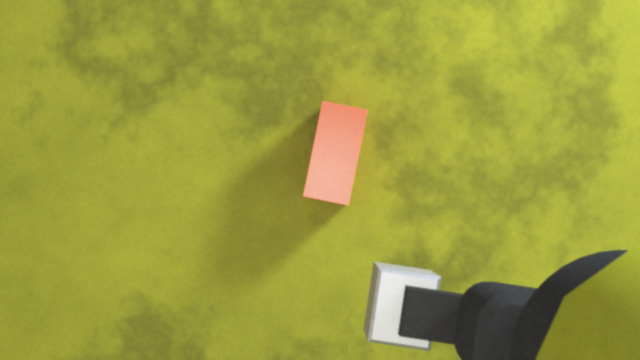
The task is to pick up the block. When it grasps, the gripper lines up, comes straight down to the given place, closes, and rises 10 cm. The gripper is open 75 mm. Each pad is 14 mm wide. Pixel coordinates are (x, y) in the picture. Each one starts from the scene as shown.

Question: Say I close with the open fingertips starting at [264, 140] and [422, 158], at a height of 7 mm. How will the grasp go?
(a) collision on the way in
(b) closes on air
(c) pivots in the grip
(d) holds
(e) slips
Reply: d

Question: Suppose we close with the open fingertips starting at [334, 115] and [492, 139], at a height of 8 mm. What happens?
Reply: A finger hits the block on the way in.

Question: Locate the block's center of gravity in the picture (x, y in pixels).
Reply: [335, 154]

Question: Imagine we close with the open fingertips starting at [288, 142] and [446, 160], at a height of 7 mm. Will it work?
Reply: Yes.

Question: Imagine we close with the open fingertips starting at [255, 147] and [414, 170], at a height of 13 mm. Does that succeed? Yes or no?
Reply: Yes

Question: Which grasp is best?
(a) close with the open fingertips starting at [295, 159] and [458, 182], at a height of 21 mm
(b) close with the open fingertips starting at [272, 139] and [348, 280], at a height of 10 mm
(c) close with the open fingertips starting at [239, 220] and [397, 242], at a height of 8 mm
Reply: (a)

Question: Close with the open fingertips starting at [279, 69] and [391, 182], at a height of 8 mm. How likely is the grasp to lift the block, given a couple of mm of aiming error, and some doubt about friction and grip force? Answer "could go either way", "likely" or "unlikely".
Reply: likely

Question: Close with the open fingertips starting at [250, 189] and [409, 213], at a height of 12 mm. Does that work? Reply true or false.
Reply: true
